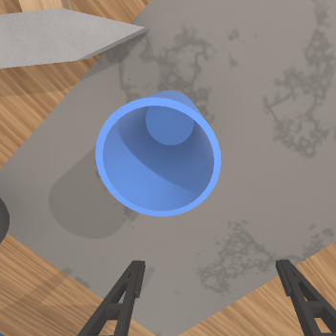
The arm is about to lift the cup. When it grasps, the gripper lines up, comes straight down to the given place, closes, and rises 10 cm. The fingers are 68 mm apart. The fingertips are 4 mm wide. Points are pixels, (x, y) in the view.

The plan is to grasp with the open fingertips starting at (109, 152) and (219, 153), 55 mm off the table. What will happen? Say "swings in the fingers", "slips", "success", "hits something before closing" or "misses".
success
